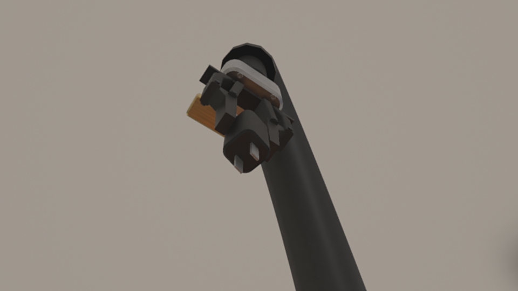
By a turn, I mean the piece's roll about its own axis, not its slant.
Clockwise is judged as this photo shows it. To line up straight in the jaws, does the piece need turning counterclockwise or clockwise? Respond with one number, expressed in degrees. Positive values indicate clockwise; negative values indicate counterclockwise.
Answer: -15.5
